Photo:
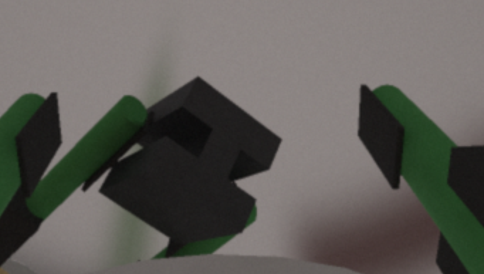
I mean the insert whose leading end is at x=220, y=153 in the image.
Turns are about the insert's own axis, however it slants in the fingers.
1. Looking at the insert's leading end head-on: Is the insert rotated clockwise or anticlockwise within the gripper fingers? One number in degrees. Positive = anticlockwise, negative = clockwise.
+5.8

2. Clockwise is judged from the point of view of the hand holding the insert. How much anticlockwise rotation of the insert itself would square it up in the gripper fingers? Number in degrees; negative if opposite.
+5.8

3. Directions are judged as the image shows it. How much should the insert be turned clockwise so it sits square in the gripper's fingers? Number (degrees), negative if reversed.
+5.8

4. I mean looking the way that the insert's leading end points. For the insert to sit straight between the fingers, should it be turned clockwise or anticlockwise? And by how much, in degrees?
5.8 deg anticlockwise
